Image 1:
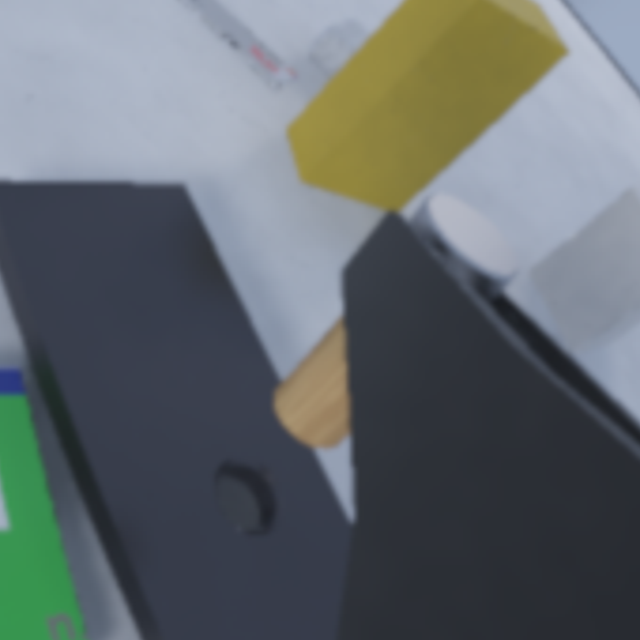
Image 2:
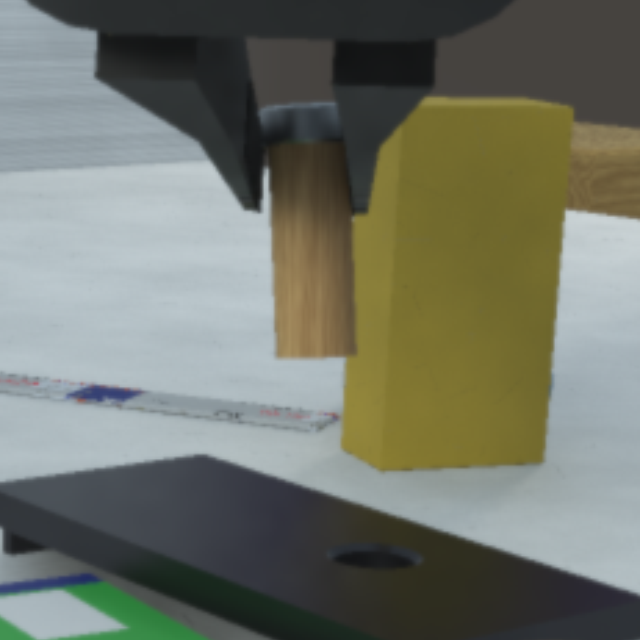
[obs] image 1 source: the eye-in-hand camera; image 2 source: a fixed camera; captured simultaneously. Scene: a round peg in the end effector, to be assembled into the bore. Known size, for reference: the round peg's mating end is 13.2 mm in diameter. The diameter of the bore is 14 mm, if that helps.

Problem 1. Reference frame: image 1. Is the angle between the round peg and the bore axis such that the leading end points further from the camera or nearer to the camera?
Nearer
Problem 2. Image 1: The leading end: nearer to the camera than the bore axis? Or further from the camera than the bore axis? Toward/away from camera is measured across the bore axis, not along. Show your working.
Image 1: leading end at [310, 414], bore at [250, 495]
Image 2: leading end at [316, 356], bore at [374, 555]
Let g be the gap along the axis, d the offset away from image 1's camera, and s the offset downward in image 1
s ≈ -5.8 mm
In image 1 it looks 14.6 mm out along the axis: 0.67 g + 0.74 d + 0.02 s = 14.6
In image 2 it looks 31.7 mm out along the axis: 0.96 g + 0.22 d - 0.15 s = 31.7
Solving: g = 34.8 mm, d = -11.6 mm
Final answer: Nearer
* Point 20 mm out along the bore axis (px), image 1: [315, 453]
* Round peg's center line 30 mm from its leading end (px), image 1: [430, 283]
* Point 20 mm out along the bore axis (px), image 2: [381, 440]
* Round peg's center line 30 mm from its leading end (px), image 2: [309, 169]
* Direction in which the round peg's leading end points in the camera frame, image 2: [0.04, 0.99, 0.16]
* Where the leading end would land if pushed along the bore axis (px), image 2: [305, 561]
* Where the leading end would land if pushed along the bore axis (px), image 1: [193, 495]
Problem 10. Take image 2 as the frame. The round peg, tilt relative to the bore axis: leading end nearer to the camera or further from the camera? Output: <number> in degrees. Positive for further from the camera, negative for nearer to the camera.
-8
